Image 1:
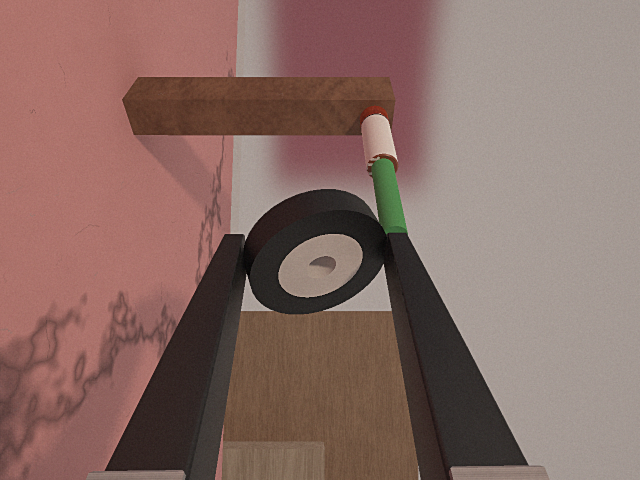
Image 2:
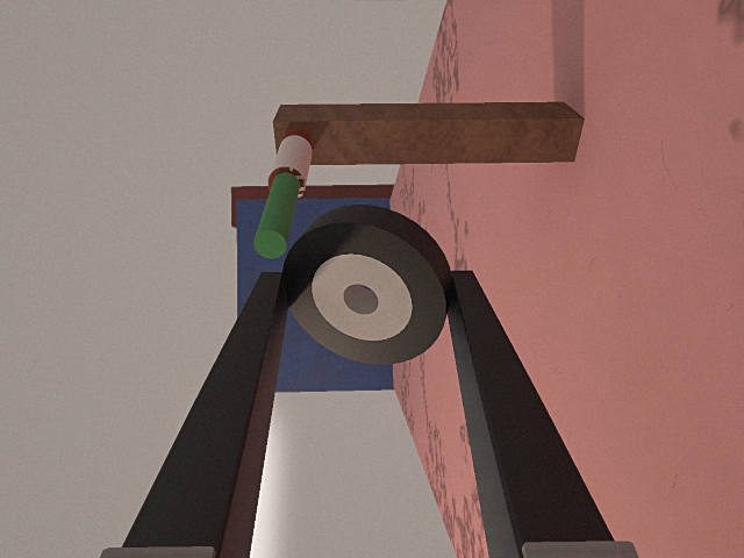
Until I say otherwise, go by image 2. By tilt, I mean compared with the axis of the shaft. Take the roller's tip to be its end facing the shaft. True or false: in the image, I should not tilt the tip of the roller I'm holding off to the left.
False

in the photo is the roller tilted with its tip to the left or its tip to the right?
right

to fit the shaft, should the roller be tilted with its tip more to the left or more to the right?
left

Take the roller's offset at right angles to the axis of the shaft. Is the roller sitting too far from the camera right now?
Yes

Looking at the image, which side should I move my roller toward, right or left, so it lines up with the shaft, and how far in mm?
Left, 31.3 mm

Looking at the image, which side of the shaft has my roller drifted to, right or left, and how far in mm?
Right, 31.3 mm
